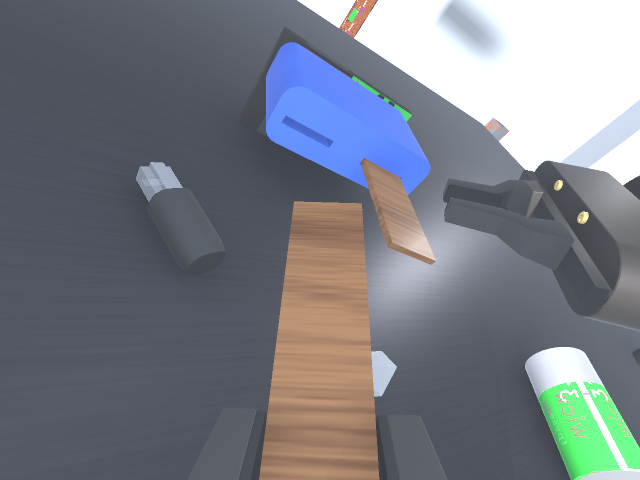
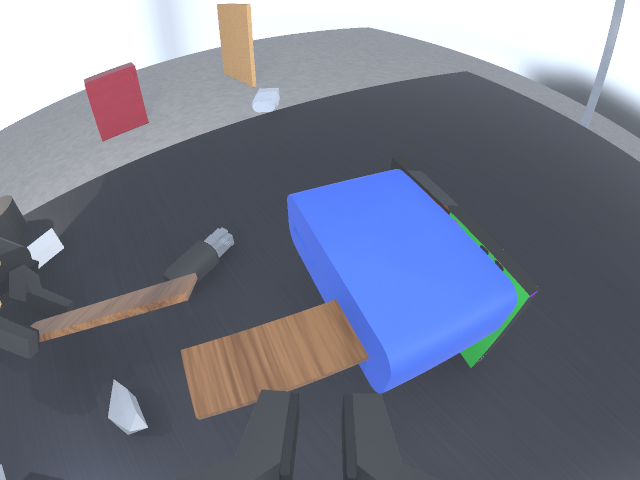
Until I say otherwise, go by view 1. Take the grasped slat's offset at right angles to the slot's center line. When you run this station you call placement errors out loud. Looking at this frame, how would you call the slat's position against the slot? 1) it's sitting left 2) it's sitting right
2
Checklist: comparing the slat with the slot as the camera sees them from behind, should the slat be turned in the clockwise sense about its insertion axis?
Yes
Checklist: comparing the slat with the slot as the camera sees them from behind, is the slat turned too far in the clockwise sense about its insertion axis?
No
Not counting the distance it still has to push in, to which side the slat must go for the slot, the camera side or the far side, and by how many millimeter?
To the camera side, 3 mm.
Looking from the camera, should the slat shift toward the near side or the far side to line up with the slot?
Near side
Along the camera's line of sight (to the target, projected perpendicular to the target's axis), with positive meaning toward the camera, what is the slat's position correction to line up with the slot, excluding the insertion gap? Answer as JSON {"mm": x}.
{"mm": 3}
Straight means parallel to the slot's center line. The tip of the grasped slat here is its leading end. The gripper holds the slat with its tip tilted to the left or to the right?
The tip is tilted to the right.
